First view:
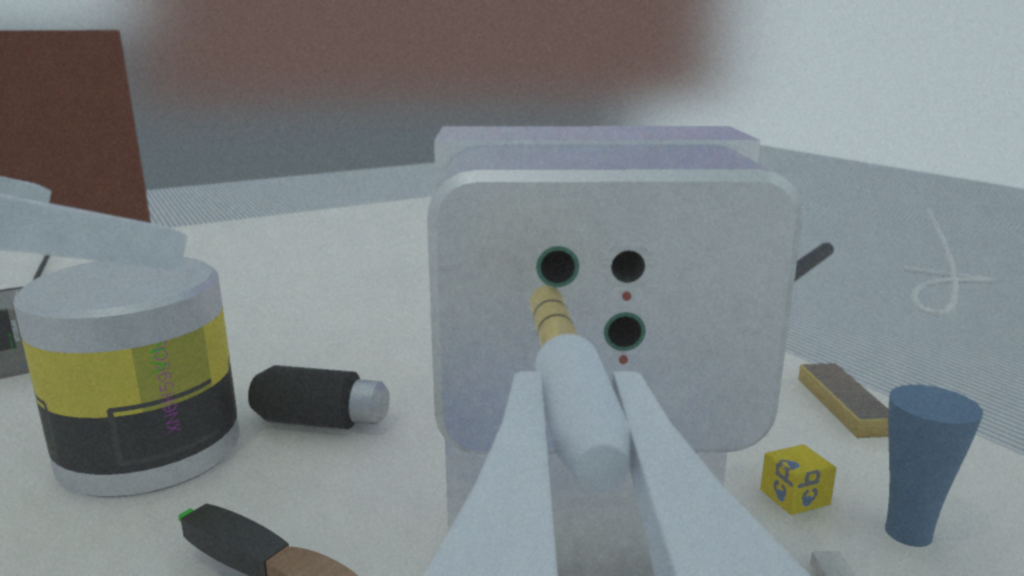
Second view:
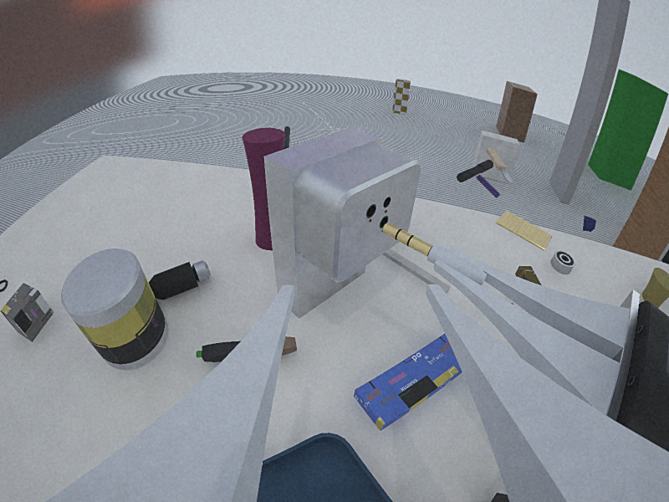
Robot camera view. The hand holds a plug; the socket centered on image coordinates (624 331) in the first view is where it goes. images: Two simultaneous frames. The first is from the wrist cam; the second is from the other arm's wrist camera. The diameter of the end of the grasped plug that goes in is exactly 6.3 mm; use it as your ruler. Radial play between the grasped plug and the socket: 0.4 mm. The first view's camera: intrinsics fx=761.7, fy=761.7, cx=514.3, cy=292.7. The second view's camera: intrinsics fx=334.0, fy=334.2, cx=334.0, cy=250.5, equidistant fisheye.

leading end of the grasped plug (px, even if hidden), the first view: (545, 299)
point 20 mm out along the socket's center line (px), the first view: (640, 372)
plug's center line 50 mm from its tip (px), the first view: (588, 427)
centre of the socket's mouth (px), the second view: (383, 222)
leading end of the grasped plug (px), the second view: (384, 227)
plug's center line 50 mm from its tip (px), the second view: (466, 270)
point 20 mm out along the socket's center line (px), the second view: (410, 237)
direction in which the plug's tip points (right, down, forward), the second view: [-0.74, -0.45, 0.50]
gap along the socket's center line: 12.7 mm
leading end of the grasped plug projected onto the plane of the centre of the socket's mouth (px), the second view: (367, 216)
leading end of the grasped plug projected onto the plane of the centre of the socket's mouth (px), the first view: (542, 278)
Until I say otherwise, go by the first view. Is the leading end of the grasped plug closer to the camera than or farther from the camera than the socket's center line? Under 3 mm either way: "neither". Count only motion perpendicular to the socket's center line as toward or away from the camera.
closer
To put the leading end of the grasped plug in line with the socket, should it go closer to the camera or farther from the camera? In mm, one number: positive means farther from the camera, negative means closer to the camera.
+16.4
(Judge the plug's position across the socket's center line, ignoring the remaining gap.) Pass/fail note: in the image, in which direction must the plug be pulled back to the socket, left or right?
Right
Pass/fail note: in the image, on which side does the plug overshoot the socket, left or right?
Left
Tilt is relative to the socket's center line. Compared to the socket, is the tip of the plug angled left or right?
Left.
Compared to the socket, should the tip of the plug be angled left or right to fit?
Right.
